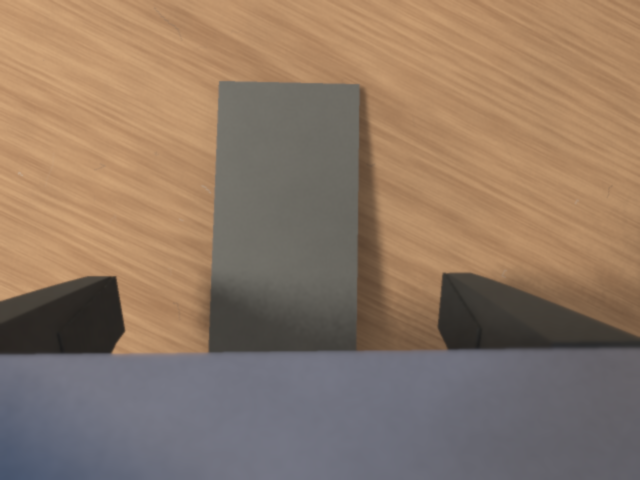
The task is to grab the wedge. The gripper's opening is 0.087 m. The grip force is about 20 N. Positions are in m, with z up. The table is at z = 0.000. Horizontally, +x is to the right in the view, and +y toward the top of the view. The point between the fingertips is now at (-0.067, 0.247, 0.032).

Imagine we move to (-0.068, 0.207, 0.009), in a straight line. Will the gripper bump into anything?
No.
